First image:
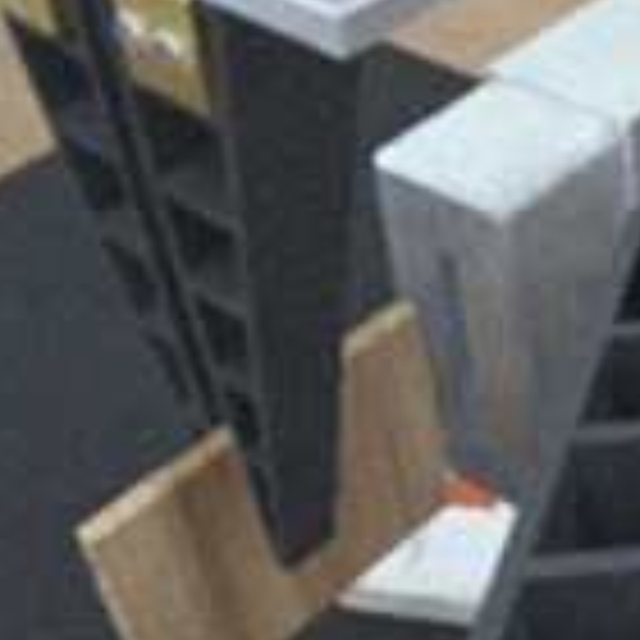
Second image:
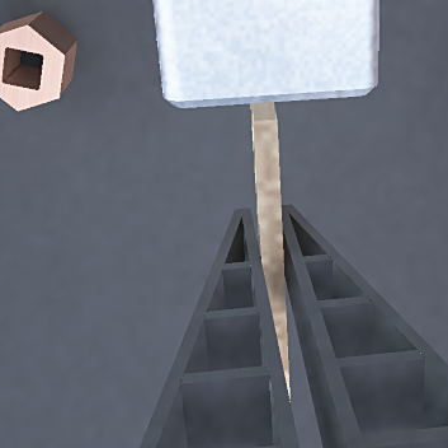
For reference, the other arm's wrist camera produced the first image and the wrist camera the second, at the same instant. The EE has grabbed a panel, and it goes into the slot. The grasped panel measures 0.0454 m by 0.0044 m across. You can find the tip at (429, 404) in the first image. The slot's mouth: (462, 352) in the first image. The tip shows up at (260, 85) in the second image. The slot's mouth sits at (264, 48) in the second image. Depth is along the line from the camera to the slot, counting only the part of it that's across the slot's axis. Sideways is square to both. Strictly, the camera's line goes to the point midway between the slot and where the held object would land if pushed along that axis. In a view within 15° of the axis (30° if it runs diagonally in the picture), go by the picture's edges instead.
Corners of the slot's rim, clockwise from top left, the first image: (435, 245), (455, 254), (487, 450), (469, 440)
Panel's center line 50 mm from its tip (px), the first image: (221, 564)
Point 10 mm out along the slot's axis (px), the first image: (423, 381)
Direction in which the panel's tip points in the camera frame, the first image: [0.61, -0.45, 0.66]
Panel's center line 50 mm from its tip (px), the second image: (271, 292)
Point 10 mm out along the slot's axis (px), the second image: (266, 97)
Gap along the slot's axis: 9 mm
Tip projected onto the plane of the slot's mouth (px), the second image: (258, 41)
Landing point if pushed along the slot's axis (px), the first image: (464, 377)
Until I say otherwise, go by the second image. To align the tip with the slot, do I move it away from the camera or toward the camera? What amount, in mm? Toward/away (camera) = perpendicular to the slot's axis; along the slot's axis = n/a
Toward, 6 mm
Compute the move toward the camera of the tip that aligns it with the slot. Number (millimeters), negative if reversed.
6
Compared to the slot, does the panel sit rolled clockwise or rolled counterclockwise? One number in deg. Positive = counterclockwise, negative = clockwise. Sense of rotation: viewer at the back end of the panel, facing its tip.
1
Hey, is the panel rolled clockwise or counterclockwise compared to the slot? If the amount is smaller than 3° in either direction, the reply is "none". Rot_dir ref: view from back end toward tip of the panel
none
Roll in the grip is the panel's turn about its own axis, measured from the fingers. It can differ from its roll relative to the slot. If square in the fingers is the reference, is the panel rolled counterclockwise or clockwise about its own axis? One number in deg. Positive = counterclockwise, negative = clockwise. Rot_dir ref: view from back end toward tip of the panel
3
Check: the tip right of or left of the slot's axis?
Left
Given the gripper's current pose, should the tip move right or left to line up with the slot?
Right
